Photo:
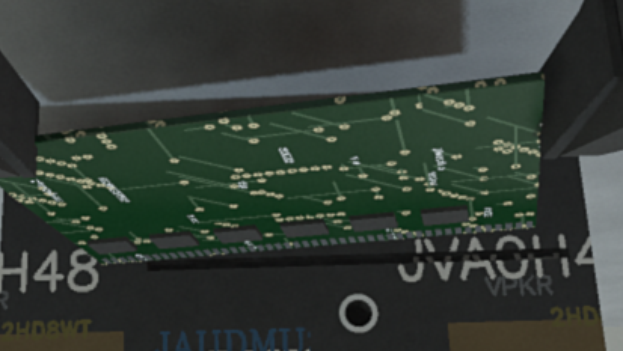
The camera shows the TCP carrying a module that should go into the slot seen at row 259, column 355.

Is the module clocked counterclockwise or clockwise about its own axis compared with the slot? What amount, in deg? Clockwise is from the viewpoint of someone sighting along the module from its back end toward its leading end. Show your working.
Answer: Across its leading end, its midline runs from (112, 260) to (522, 225)
Matched to the slot, that would run from (112, 260) to (522, 225)
So it's rolled about 0°
Answer: 0°

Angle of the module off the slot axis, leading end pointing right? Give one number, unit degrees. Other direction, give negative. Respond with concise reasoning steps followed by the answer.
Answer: Leading end at (306, 243)
50 mm back along its center line: (248, 151)
If it were straight, that would be at (309, 181)
The difference has a component of 60.7 px left
At about 5.96 px/mm, that's 60.7 / 5.96 = 10.2 mm
Its back end leans asin(10.2 / 50) = 12° that way, so its leading end points right
Answer: +12

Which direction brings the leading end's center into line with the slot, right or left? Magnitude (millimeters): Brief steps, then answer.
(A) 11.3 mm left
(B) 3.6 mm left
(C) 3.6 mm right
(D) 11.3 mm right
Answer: Leading end at (306, 243), slot at (355, 259)
Gap along the axis ≈ 12.5 mm
Pushed straight in, it lands at (305, 254)
Its miss has a component of 49.6 px left
Scale that way ≈ 4.38 px/mm
Offset = 49.6 / 4.38 = 11.3 mm
Answer: D

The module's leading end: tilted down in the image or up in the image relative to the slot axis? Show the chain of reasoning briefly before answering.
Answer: Leading end at (306, 243)
50 mm back along its center line: (248, 151)
If it were straight, that would be at (309, 181)
The difference has a component of 34.2 px up in the image
At about 5.69 px/mm, that's 34.2 / 5.69 = 6.0 mm
Its back end leans asin(6.0 / 50) = 7° that way, so its leading end points down in the image
Answer: Down

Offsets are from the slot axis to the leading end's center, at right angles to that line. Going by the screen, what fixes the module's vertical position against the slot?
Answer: Bring it lower

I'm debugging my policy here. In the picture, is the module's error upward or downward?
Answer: Upward

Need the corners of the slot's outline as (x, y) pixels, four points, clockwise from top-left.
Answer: (153, 260), (561, 247), (562, 258), (153, 270)

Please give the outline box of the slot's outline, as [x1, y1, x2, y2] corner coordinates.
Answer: [153, 247, 562, 270]

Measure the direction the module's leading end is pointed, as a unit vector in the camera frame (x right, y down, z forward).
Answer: [0.27, 0.41, 0.87]

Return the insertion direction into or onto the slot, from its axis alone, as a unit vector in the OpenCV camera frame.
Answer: [0.07, 0.31, 0.95]

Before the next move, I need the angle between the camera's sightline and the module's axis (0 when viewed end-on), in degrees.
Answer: 22

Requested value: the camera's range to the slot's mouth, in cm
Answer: 21.5 cm

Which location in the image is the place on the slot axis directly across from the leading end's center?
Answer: (358, 248)
